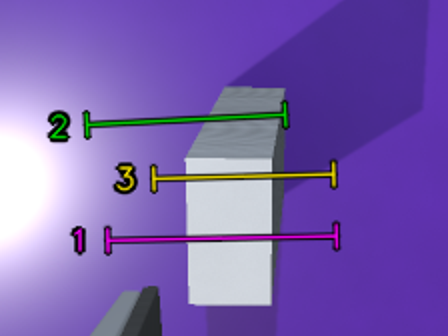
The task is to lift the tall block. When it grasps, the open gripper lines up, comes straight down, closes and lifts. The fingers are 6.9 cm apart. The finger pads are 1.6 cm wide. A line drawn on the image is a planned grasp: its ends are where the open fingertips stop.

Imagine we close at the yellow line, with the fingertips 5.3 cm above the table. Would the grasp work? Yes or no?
Yes
